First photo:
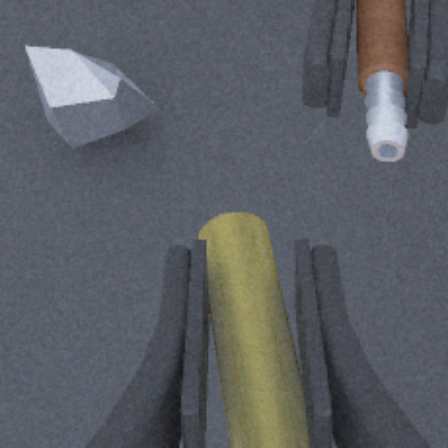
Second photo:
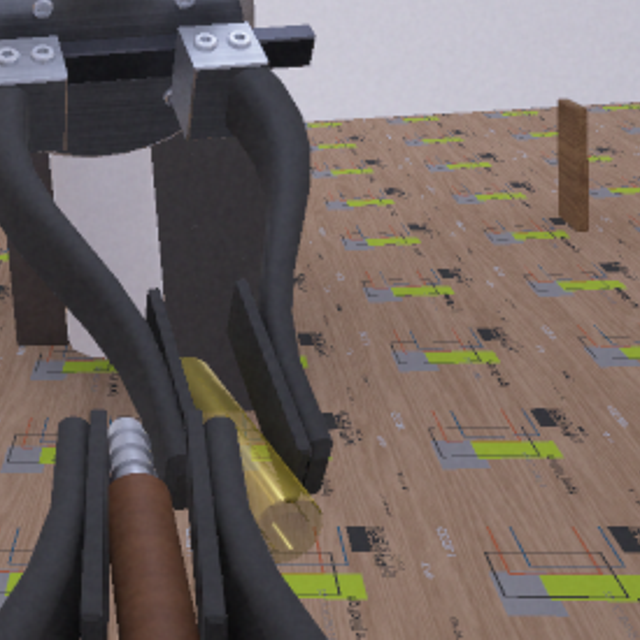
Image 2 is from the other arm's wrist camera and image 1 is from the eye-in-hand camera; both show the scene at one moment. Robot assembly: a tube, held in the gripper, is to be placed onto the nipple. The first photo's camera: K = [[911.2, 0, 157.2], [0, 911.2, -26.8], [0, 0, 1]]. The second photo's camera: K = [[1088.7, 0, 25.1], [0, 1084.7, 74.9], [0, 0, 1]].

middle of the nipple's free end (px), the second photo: (125, 432)
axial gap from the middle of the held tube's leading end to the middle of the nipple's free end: 2.6 mm
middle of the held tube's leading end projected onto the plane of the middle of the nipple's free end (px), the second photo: (292, 543)
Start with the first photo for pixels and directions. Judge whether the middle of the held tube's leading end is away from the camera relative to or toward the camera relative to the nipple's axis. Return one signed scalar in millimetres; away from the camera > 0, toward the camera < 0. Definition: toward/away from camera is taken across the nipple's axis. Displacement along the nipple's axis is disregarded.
20.5
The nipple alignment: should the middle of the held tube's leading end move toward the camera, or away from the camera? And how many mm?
toward, 20.5 mm
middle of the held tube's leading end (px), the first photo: (232, 233)
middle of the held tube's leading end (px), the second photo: (288, 531)
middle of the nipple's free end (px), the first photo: (387, 151)
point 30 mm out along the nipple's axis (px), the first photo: (396, 330)
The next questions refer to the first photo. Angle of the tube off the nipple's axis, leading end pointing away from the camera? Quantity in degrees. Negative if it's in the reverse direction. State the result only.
1
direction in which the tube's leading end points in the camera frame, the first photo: [-0.09, -0.59, 0.80]
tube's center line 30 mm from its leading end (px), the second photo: (205, 417)
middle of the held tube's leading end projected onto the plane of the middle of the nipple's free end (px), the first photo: (233, 220)
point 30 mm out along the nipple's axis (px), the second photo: (108, 325)
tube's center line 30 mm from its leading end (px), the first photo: (265, 404)
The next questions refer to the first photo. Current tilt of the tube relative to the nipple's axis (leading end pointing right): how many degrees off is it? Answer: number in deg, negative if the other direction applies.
-15
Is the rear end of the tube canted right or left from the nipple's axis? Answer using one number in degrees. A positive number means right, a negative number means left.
15
